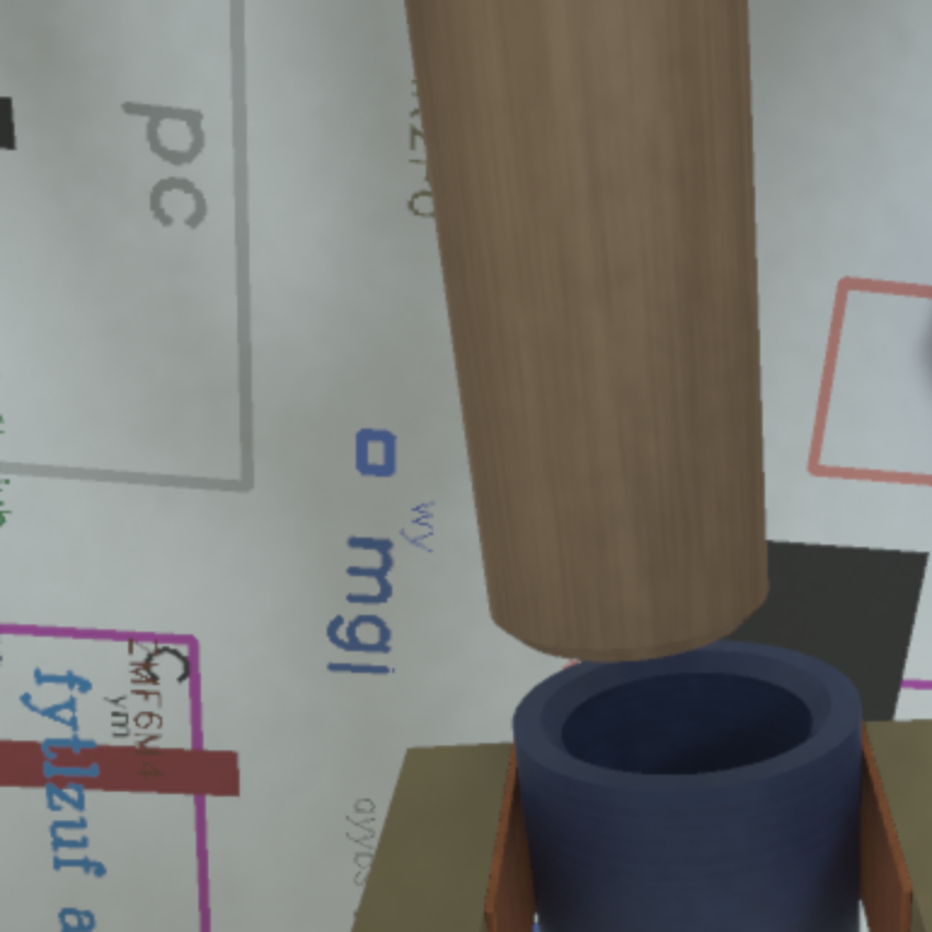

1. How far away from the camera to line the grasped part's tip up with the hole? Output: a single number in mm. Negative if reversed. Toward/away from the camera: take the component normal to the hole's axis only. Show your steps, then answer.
Tip at (630, 615), hole at (685, 706)
Gap along the axis ≈ 14.5 mm
Pushed straight in, it lands at (641, 751)
Its miss has a component of 42.3 px nearer to the camera
Scale that way ≈ 4.25 px/mm
Offset = 42.3 / 4.25 = 10.0 mm
Final answer: 10.0
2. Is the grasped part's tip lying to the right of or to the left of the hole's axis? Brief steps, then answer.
Tip at (630, 615), hole at (685, 706)
Gap along the axis ≈ 14.5 mm
Pushed straight in, it lands at (641, 751)
Its miss has a component of 46.9 px to the left
Scale that way ≈ 9.72 px/mm
Offset = 46.9 / 9.72 = 4.8 mm
Final answer: Left
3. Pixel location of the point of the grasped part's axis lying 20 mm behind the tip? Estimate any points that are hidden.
(611, 400)
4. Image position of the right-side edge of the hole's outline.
(811, 697)
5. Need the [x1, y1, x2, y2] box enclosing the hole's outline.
[560, 656, 812, 765]
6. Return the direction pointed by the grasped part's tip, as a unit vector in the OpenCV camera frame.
[0.08, 0.89, 0.44]
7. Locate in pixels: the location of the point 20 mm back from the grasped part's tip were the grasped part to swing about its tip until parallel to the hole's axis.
(612, 400)
